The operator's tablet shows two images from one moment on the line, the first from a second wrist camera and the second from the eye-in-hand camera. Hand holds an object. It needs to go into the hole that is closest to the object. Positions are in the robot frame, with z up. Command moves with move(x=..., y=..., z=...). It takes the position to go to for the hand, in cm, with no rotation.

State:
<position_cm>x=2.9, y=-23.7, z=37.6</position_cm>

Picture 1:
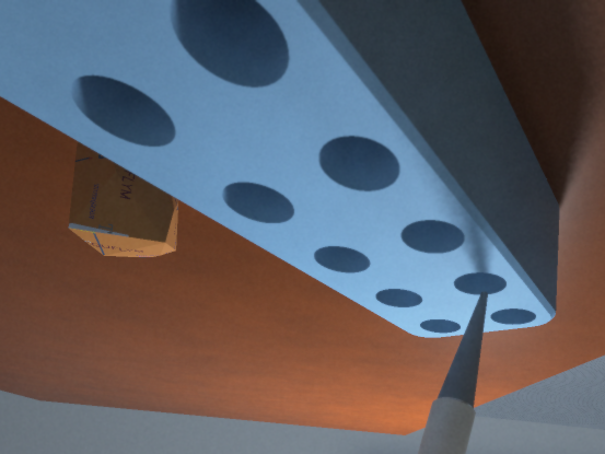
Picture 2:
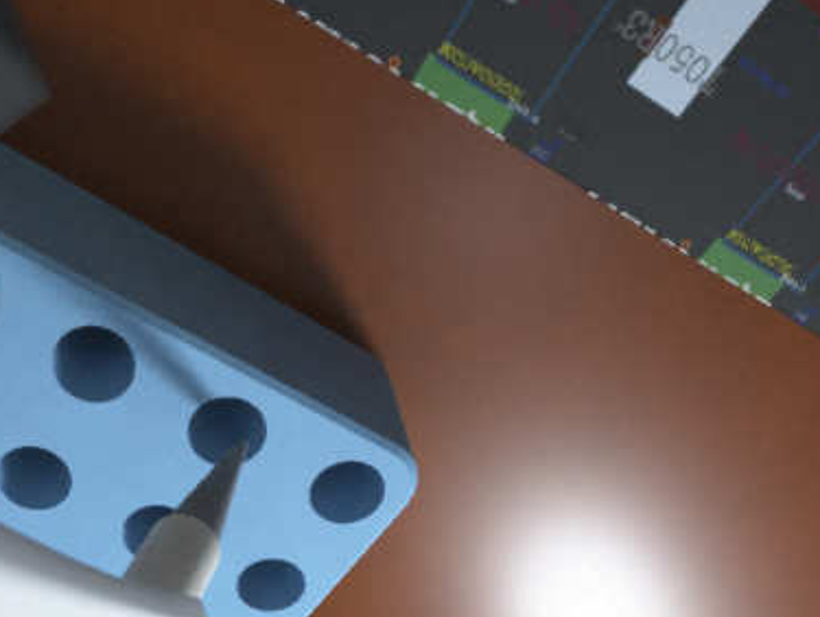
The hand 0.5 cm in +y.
move(x=2.9, y=-23.2, z=37.6)
